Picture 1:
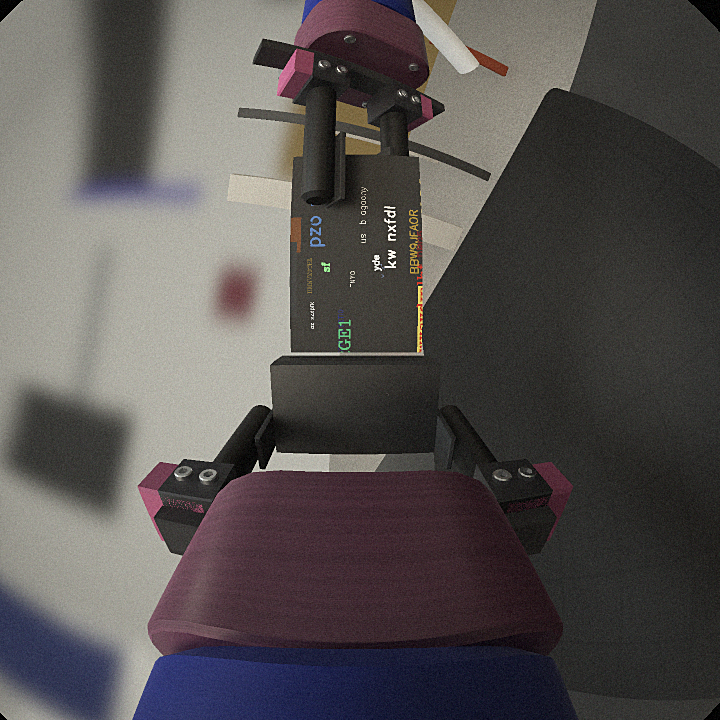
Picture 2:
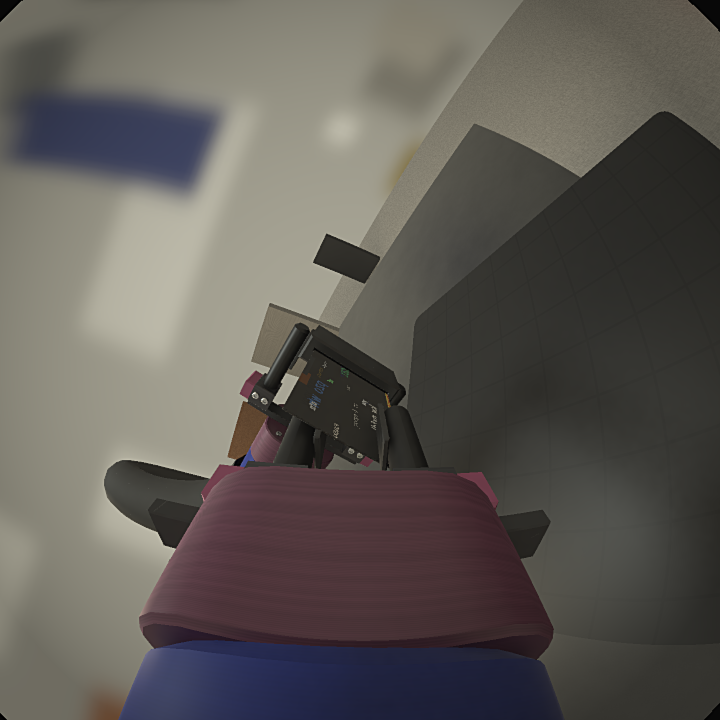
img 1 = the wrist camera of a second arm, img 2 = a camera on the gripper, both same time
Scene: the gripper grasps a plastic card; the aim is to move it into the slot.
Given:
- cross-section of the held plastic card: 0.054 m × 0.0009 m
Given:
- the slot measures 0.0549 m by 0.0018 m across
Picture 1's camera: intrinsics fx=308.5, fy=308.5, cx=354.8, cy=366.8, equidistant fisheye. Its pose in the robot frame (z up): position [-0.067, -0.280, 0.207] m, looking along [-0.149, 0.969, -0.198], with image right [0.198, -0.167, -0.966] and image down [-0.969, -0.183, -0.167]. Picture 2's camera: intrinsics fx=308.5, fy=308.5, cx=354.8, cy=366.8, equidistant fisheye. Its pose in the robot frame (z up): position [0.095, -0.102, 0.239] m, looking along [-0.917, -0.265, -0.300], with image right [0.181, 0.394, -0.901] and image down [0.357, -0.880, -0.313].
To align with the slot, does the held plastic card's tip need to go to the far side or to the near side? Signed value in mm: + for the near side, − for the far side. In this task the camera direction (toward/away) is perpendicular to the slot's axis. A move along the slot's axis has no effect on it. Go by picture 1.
0
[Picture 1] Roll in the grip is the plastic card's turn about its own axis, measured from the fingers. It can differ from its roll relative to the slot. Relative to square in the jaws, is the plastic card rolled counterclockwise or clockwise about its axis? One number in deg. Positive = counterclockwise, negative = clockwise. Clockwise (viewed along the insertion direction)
-31
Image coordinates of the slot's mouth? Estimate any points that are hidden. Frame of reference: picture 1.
(356, 357)
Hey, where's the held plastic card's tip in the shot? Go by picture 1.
(356, 352)
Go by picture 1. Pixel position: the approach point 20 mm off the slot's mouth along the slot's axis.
(356, 308)
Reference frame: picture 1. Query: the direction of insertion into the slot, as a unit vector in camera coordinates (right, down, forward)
[0.00, 0.98, 0.19]
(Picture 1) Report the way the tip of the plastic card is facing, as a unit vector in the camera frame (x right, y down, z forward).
[0.00, 0.98, 0.18]
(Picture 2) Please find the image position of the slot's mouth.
(351, 372)
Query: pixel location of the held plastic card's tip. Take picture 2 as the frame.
(351, 373)
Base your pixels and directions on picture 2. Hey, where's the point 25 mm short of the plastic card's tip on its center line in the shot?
(350, 387)
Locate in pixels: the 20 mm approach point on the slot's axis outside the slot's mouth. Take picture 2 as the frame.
(350, 383)
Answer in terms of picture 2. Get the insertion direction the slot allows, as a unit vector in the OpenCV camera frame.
[0.00, -0.29, 0.96]
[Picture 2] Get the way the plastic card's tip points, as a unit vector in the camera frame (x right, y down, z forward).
[0.00, -0.29, 0.96]
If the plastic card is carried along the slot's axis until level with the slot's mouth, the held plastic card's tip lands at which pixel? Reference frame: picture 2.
(351, 372)
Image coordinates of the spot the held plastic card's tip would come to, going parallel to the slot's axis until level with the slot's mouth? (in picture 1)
(356, 357)
